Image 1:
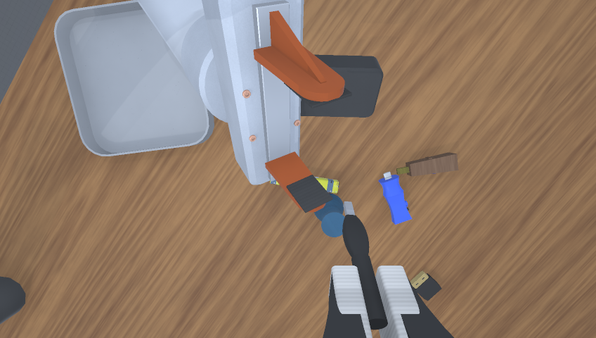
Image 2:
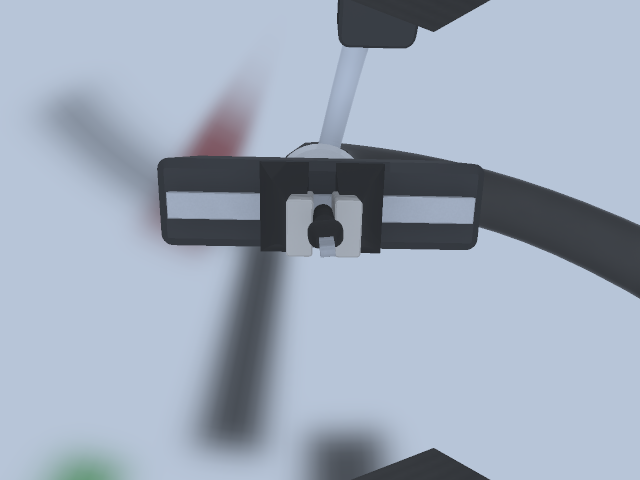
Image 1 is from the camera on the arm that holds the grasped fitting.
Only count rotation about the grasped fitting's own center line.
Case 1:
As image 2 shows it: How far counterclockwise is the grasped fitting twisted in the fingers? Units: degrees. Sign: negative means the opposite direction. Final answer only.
6
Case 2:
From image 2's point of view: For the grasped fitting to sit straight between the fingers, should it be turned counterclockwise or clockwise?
Clockwise
